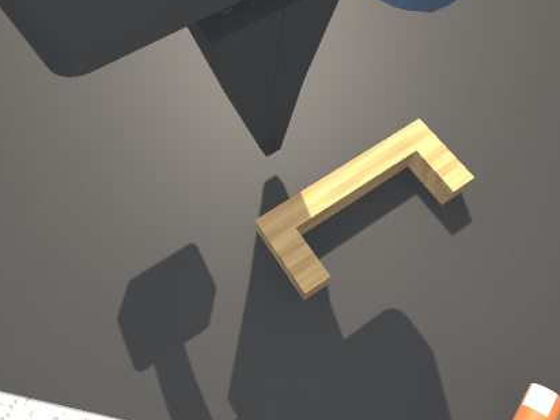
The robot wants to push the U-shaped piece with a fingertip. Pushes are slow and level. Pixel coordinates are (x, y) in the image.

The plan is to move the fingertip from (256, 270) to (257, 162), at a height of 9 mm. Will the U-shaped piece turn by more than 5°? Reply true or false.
true
